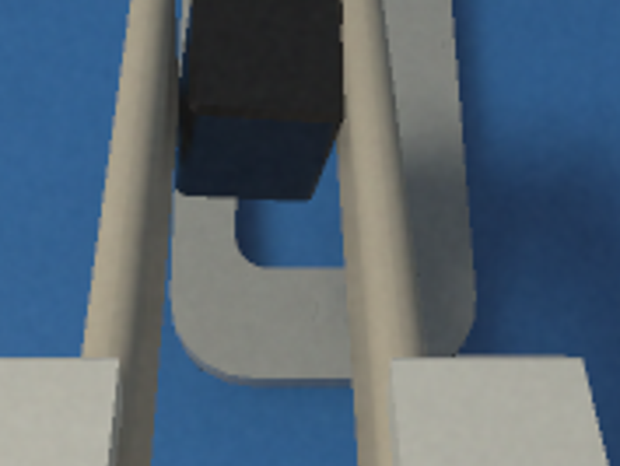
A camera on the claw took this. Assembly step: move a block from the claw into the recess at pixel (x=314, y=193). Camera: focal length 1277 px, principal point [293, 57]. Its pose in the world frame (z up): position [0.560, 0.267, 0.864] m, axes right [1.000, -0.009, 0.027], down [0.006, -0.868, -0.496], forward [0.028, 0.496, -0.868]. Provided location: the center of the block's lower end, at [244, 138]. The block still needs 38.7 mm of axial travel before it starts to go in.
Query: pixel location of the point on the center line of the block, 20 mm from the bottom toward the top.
[265, 60]

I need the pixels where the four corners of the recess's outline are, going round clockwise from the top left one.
[236, 122], [389, 123], [396, 268], [234, 268]

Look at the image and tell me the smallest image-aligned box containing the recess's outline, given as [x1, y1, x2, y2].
[234, 122, 396, 268]

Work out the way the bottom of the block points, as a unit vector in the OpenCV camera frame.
[-0.15, 0.50, 0.86]

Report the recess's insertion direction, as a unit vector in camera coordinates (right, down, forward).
[-0.03, 0.50, 0.87]

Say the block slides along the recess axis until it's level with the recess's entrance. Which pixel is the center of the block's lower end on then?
[246, 250]

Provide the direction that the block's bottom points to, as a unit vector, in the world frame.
[-0.12, 0.00, -0.99]

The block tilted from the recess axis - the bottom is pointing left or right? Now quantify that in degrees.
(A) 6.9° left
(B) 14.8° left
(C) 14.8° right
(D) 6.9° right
A

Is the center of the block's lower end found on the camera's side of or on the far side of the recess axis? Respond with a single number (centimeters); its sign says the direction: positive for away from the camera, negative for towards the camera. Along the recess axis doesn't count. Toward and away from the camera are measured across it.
-1.00

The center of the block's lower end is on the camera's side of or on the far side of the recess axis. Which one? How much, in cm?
camera's side, 1.00 cm

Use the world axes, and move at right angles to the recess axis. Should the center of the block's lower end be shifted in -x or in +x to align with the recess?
+x

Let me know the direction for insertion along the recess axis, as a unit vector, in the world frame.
[0.00, 0.00, -1.00]

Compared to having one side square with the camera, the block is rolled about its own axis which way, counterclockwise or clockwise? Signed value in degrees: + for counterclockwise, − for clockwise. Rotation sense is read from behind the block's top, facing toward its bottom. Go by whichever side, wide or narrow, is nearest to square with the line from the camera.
12.5

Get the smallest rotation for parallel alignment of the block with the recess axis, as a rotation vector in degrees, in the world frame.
[0, -7, 0]
